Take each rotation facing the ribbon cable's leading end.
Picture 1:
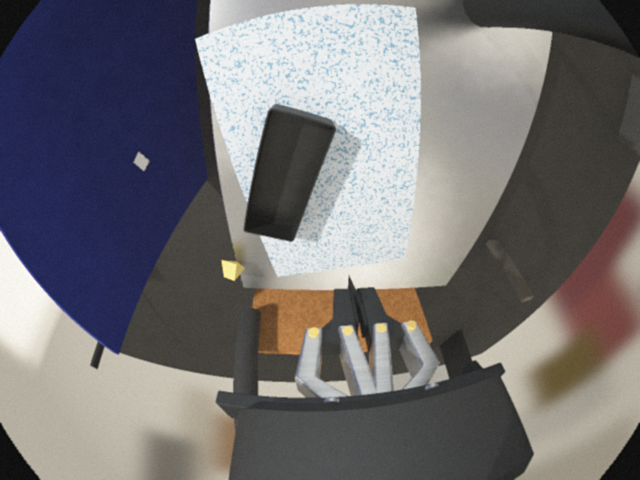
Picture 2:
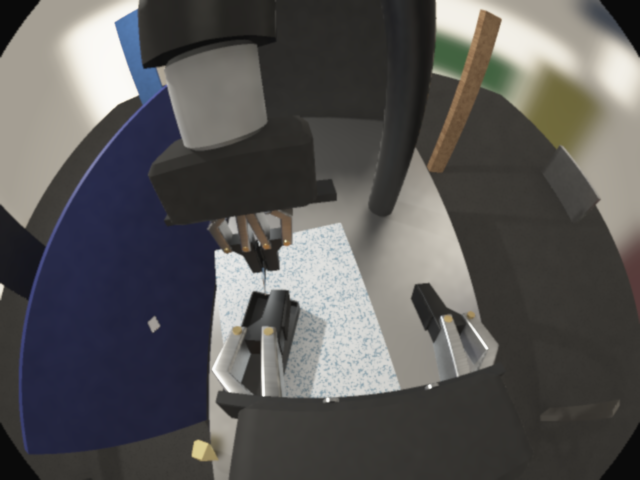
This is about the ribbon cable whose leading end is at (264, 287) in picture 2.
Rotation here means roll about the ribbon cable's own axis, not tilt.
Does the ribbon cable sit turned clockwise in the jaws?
Yes
